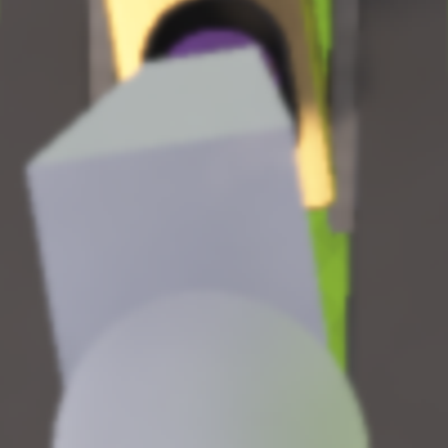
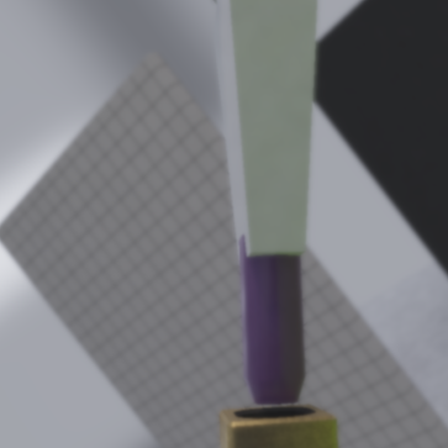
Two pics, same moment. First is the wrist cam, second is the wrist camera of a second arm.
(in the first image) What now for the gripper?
It's lined up and straight, so push it straight in.
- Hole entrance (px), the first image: x=220, y=96
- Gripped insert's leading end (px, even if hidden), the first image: x=223, y=106
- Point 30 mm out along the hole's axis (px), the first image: x=211, y=251
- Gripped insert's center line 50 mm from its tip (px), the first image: x=213, y=413
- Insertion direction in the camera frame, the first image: [-0.01, -0.12, 0.99]
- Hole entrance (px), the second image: x=273, y=412
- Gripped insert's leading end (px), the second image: x=275, y=401
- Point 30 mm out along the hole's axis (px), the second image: x=264, y=182
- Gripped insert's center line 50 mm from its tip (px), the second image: x=261, y=30
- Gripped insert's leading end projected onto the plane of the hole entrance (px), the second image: x=275, y=412
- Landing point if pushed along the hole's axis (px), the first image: x=224, y=100
